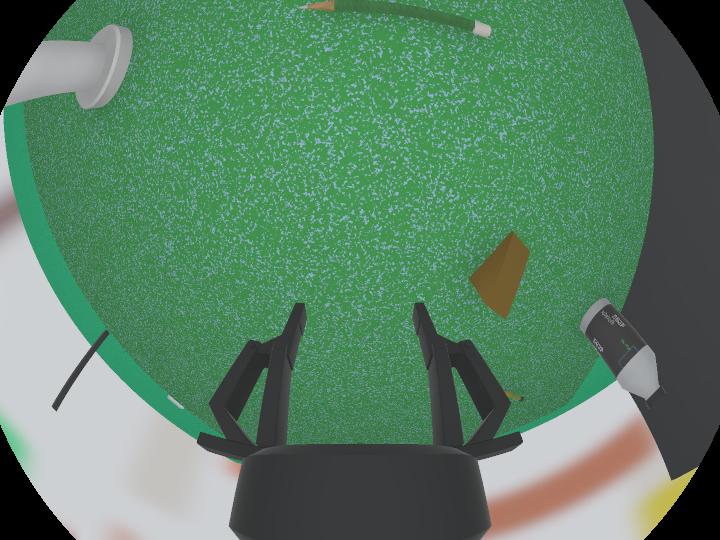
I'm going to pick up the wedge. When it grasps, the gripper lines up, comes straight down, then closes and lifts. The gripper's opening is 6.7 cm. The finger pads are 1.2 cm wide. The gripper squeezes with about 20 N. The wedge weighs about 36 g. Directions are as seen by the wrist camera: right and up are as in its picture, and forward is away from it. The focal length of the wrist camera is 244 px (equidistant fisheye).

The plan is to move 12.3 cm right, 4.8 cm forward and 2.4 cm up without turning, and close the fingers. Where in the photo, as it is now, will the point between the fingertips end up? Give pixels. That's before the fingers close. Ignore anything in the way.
(496, 271)

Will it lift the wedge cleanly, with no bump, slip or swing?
Yes

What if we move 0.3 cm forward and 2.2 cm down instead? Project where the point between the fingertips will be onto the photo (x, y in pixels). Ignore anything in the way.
(359, 344)

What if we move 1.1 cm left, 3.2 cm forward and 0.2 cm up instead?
(345, 301)
